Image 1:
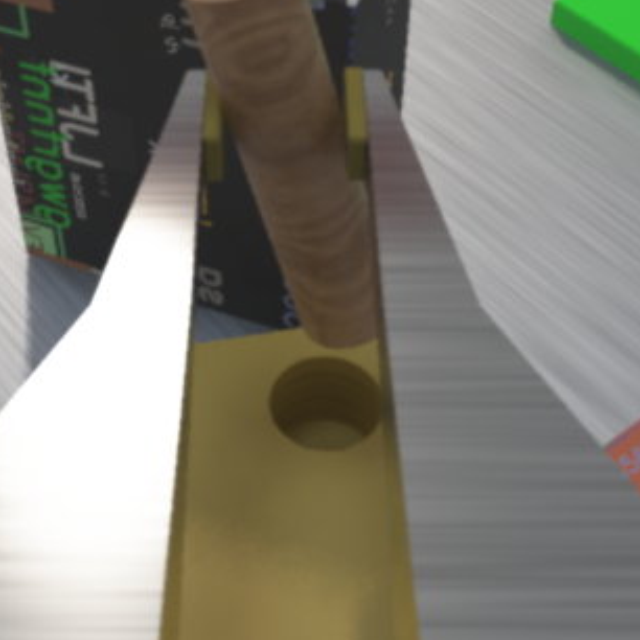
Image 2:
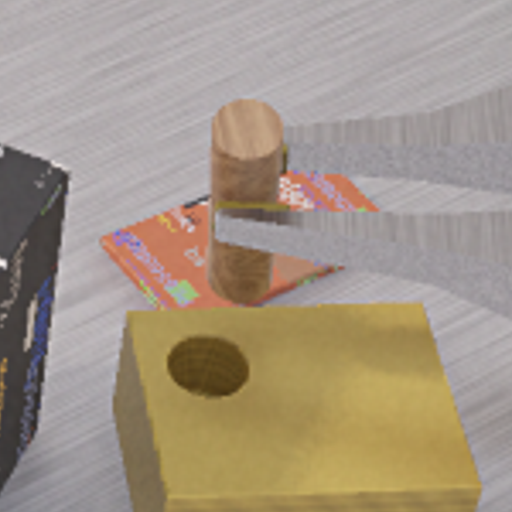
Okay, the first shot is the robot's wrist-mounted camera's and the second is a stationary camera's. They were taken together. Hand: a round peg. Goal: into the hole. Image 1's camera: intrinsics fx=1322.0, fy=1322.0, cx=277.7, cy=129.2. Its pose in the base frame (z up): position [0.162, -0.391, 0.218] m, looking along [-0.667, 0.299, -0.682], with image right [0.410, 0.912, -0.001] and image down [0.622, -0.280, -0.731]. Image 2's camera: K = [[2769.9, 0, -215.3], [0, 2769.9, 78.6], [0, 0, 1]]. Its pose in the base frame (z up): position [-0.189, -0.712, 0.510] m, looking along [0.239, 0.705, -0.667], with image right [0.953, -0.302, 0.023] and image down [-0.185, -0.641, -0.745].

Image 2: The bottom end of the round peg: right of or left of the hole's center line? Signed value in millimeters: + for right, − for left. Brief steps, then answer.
Lower end at (239, 274), hole at (208, 365)
Gap along the axis ≈ 27.7 mm
Pushed straight in, it lands at (223, 357)
Its miss has a component of 14.3 px right
Scale that way ≈ 4.37 px/mm
Offset = 14.3 / 4.37 = 3.3 mm
=> +3.3
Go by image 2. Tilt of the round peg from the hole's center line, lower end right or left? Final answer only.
Right
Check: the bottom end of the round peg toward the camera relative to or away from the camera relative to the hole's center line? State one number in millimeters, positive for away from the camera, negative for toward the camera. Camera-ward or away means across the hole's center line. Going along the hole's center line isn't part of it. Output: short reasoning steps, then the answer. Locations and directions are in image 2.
Image 2: lower end at (239, 274), hole at (208, 365)
Image 1: lower end at (349, 311), hole at (325, 400)
Let g be the gap along the axis, d the offset away from image 2's camera, and s the offset to the right in image 2
s ≈ 3.3 mm
In image 2 it looks 21.3 mm out along the axis: 0.69 g + 0.73 d = 21.3
In image 1 it looks 3.0 mm across the axis (right is positive): 1.0 d - 0.07 s = 3.0
Solving: g = 27.5 mm, d = 3.2 mm
=> +3.2
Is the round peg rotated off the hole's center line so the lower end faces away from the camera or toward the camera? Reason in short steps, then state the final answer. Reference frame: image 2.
Lower end at (239, 274)
50 mm back along its center line: (246, 157)
If it were straight, that would be at (270, 111)
The difference has a component of 42.5 px toward the camera
At about 3.15 px/mm, that's 42.5 / 3.15 = 13.5 mm
Its back end leans asin(13.5 / 50) = 16° that way, so its lower end points away from the camera
=> Away
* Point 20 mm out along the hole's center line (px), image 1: (328, 324)
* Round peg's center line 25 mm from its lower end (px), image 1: (308, 187)
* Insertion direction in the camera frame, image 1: [0.00, 0.73, 0.68]
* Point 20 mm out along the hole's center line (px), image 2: (219, 305)
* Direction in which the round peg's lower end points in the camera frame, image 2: [0.11, 0.55, 0.83]
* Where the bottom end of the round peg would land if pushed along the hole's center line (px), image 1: (343, 418)
